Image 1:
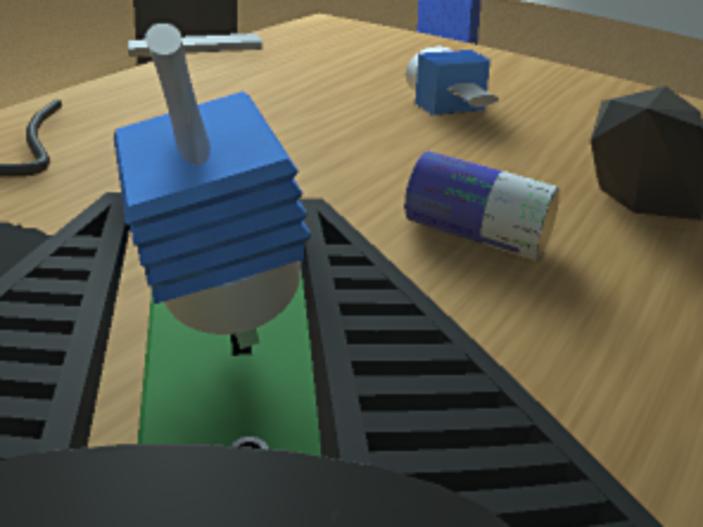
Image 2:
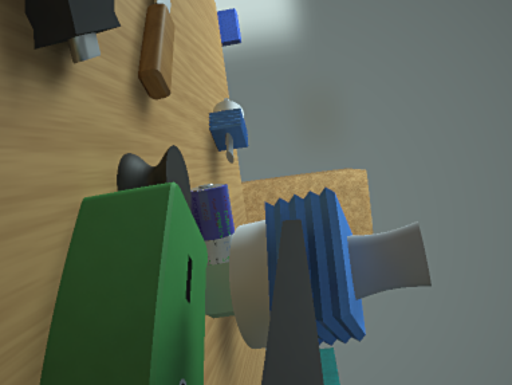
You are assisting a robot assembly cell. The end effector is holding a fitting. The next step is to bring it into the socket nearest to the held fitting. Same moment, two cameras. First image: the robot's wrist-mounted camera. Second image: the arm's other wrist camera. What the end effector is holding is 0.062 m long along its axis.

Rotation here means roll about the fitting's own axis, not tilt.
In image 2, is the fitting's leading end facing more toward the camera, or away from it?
away

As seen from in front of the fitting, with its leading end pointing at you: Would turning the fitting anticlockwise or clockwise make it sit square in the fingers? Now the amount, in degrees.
anticlockwise, 12°

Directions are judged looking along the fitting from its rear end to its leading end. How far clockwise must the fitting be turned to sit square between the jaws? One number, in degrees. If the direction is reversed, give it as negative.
12
